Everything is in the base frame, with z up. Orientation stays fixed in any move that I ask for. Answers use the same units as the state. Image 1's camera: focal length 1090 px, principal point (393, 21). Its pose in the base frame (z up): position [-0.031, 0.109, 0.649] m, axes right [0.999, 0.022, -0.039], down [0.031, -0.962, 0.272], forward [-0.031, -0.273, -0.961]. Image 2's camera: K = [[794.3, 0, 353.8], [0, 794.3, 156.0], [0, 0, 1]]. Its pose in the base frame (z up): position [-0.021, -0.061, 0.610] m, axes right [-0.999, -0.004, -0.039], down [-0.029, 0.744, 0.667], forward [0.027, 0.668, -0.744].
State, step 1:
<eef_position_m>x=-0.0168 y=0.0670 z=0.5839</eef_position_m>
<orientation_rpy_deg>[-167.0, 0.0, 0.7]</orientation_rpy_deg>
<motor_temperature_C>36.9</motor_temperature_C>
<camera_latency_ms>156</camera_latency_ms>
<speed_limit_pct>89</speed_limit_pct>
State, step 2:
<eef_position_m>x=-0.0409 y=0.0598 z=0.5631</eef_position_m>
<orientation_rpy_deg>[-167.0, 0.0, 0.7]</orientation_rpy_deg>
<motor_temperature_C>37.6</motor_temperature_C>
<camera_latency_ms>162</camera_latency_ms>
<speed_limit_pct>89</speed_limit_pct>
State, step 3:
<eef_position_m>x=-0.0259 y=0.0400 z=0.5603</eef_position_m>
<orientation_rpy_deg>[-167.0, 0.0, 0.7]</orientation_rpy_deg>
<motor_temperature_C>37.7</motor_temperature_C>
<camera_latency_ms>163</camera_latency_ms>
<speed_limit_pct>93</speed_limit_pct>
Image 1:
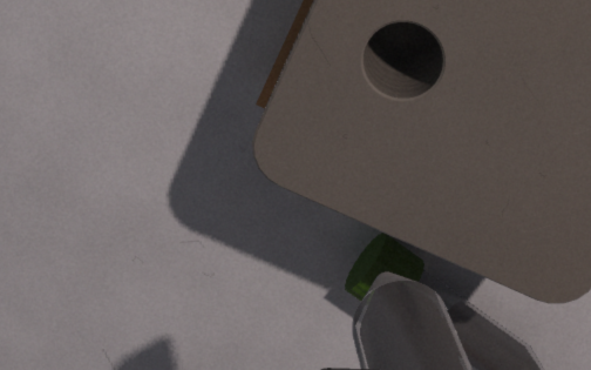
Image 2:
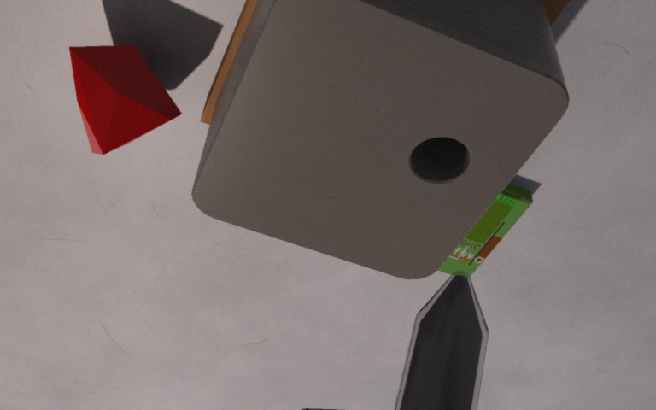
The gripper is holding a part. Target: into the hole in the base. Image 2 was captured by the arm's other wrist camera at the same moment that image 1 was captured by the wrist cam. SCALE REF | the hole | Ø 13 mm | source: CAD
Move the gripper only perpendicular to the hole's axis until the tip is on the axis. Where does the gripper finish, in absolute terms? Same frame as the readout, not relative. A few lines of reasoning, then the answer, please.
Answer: Now at x=-0.0259 y=0.0400 z=0.5603
Move by x=0.0004 y=0.0149 z=0.0000
x: -0.0259 + 0.0004 = -0.0255
y: 0.0400 + 0.0149 = 0.0549
z: 0.5603 + 0.0000 = 0.5603
So: x=-0.0255 y=0.0549 z=0.5603

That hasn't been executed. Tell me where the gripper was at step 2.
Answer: x=-0.0409 y=0.0598 z=0.5631

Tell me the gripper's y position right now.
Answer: 0.0400 m
